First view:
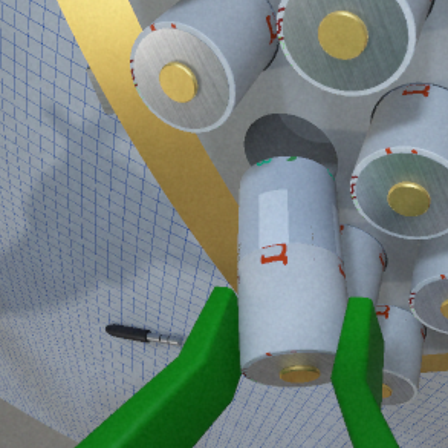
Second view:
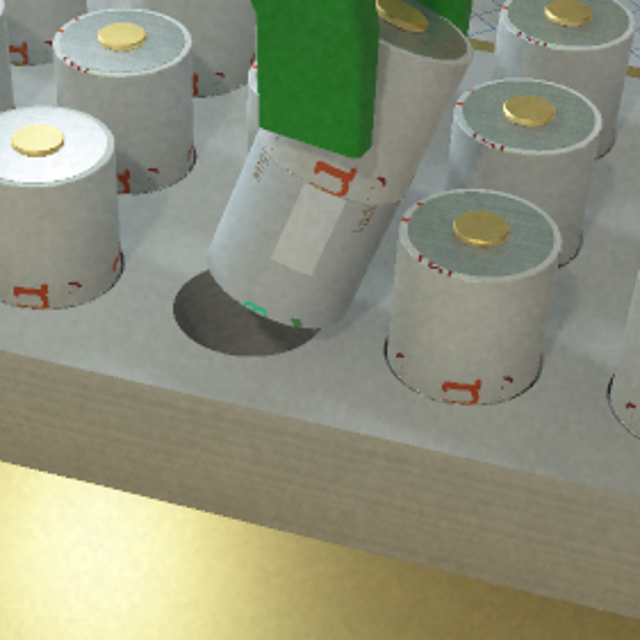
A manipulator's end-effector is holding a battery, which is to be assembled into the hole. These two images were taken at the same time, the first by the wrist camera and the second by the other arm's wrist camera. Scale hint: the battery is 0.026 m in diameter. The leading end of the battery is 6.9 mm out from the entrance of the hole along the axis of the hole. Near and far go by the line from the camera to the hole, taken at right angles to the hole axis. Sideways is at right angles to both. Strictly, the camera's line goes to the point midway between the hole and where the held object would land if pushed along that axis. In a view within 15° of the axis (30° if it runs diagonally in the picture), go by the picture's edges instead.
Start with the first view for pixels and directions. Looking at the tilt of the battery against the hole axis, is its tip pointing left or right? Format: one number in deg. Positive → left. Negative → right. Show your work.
Tip at (287, 187)
50 mm back along its center line: (299, 371)
If it were straight, that would be at (222, 345)
The difference has a component of 83.7 px right
At about 4.72 px/mm, that's 83.7 / 4.72 = 17.7 mm
Its back end leans asin(17.7 / 50) = 21° that way, so its tip points left
Answer: 21

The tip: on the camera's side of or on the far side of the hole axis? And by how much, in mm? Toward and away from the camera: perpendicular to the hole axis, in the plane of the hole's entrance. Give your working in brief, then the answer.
The first view: tip at (287, 187), hole at (290, 156)
The second view: tip at (276, 283), hole at (250, 308)
Let g be the gap along the axis, d the offset away from the first view's camera, and s the offset to the right in the first view
s ≈ 3.1 mm
In the first view it looks 7.4 mm out along the axis: 0.68 g + 0.73 d - 0.01 s = 7.4
In the second view it looks 4.3 mm out along the axis: 0.8 g - 0.54 d + 0.26 s = 4.3
Solving: g = 6.9 mm, d = 3.8 mm
Answer: Far side, 3.8 mm

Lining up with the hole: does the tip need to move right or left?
Left

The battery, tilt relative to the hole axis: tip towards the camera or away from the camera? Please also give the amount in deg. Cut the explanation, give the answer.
Towards, 4°
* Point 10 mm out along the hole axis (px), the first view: (278, 180)
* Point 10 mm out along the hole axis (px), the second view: (251, 261)
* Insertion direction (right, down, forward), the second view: [-0.02, 0.70, 0.71]
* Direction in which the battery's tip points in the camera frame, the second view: [-0.36, 0.72, 0.59]
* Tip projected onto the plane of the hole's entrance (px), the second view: (275, 315)
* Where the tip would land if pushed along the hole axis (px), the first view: (295, 170)

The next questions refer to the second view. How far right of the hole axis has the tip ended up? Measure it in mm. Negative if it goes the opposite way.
4.4

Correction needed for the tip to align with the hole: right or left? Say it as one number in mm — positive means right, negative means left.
-4.4
